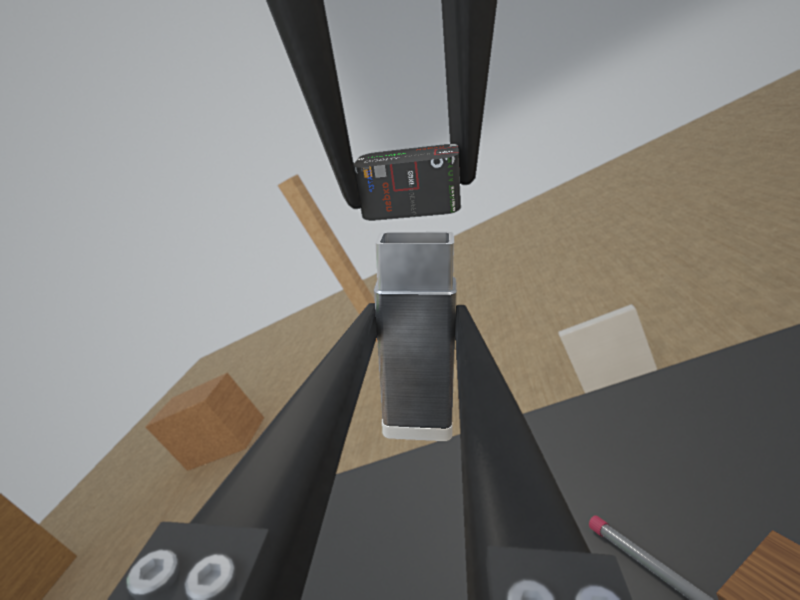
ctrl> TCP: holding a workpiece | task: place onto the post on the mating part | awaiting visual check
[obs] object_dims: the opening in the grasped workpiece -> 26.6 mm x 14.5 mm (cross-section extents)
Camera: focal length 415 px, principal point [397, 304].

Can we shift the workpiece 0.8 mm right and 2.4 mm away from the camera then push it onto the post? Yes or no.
No. Swing the workpiece's back end 6° right and 5° away from the camera, pivoting on its leading end. Then make that move, and guide it straight on.
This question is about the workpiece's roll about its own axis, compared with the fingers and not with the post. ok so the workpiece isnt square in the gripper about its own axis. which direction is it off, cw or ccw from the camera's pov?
cw
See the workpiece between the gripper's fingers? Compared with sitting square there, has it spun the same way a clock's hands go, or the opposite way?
It has spun the same way as a clock's hands, by 22°.
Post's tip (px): [415, 237]
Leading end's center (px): [412, 207]
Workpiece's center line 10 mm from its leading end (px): [408, 175]
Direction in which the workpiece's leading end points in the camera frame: [0.13, 0.84, 0.52]
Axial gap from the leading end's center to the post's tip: 10.6 mm
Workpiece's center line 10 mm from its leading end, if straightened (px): [411, 174]
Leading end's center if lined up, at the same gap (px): [414, 205]
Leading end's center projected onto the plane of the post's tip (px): [412, 240]
